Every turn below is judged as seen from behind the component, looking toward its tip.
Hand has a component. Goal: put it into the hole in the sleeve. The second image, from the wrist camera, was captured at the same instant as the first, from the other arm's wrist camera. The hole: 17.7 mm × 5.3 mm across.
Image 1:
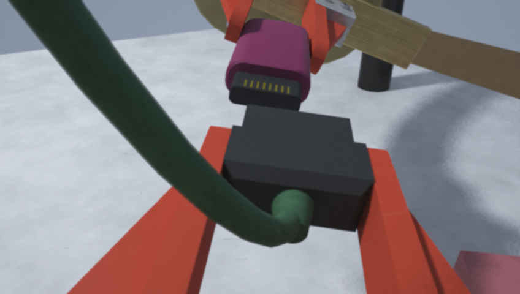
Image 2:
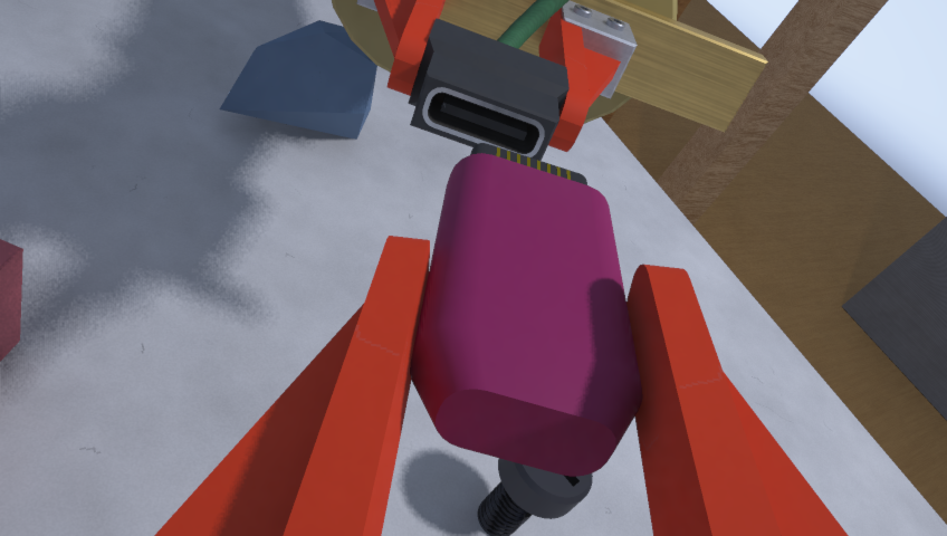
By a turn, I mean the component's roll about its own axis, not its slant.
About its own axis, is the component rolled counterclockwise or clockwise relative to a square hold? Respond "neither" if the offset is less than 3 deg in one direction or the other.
Clockwise
